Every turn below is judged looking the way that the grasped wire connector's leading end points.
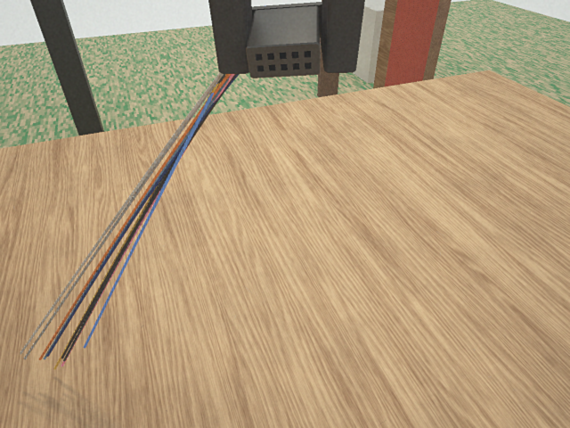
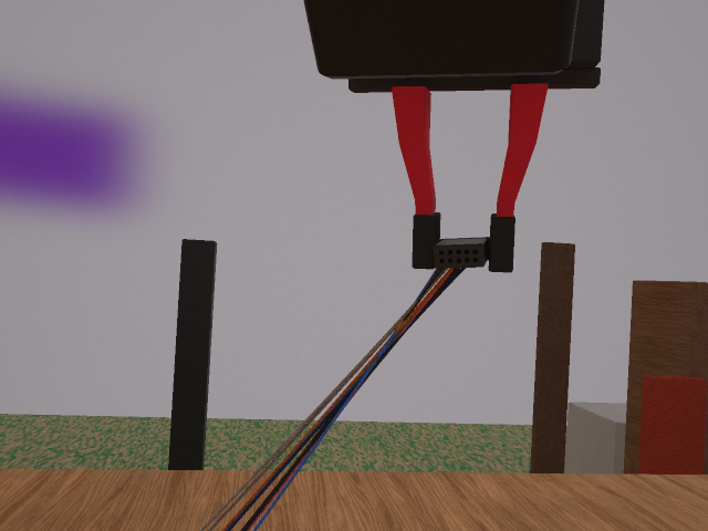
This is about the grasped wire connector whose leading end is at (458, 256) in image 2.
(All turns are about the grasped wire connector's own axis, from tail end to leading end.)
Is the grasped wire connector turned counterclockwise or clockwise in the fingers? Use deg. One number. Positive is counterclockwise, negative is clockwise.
-5
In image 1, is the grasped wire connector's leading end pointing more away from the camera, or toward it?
toward
